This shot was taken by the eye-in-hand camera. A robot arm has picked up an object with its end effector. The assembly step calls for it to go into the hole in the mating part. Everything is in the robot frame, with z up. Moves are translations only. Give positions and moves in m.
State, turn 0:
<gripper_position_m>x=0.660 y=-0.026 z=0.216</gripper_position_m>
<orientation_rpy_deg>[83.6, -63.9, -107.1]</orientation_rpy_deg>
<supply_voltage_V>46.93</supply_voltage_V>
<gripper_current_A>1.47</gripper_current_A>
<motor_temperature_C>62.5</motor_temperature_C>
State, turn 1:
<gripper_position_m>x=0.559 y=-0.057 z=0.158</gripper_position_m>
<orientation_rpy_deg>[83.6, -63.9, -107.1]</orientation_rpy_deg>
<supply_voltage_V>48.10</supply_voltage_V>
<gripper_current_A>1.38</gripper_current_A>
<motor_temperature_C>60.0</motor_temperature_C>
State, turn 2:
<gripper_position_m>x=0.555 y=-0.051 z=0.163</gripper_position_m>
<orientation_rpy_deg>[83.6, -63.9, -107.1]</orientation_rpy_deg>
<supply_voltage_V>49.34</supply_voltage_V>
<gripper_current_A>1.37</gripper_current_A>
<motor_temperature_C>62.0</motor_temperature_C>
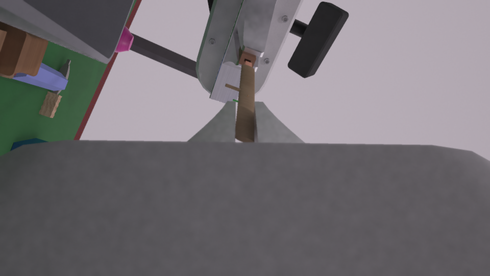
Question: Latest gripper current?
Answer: 1.37 A

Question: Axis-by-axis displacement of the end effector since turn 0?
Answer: x=-0.105 y=-0.025 z=-0.053
